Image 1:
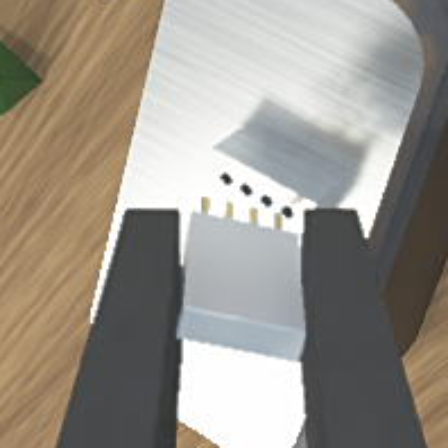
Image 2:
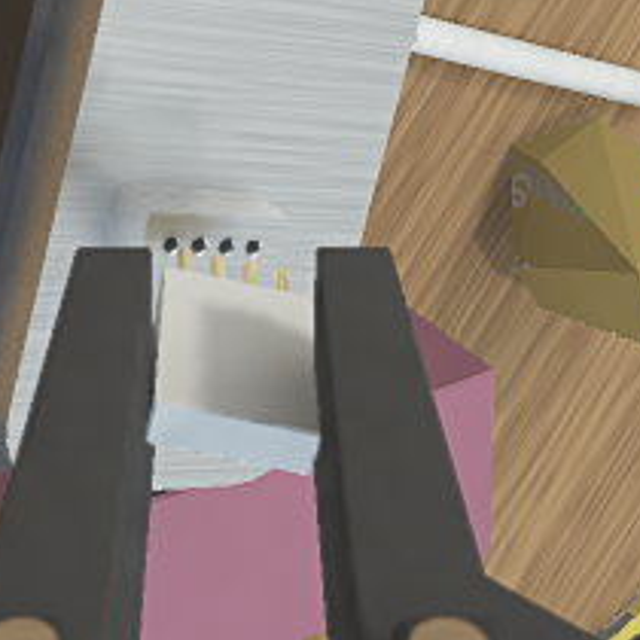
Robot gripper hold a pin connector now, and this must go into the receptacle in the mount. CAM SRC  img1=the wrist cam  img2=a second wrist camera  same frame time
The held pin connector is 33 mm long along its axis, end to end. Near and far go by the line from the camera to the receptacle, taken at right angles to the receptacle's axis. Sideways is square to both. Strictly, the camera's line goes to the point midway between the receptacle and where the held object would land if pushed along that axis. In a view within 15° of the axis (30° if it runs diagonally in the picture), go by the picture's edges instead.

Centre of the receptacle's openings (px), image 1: (256, 195)
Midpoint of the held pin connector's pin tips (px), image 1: (241, 208)
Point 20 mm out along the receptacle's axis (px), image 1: (182, 256)
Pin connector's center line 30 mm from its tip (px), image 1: (241, 324)
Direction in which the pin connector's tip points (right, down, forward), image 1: [0.00, -0.31, 0.95]
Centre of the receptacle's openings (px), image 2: (213, 246)
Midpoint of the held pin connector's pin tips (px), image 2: (233, 262)
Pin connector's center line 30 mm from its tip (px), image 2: (233, 422)
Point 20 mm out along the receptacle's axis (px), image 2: (312, 327)
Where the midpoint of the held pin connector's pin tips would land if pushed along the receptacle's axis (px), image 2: (213, 246)
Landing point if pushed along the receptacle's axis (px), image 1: (256, 195)

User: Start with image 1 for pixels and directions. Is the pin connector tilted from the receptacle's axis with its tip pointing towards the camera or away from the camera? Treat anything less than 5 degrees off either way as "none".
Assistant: Away

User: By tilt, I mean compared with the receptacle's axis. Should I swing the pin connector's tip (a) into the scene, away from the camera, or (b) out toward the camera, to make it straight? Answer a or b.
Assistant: b

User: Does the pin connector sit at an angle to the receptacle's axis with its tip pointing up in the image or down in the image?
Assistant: Up

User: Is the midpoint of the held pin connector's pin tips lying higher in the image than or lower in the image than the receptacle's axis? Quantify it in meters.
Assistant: 0.0000 m

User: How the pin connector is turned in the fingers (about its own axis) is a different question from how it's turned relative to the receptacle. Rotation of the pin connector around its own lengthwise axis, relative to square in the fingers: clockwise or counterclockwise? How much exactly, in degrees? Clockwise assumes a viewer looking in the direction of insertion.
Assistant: Clockwise, 13 degrees

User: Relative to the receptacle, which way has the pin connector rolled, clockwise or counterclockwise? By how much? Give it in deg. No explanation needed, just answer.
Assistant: Counterclockwise, 2 degrees
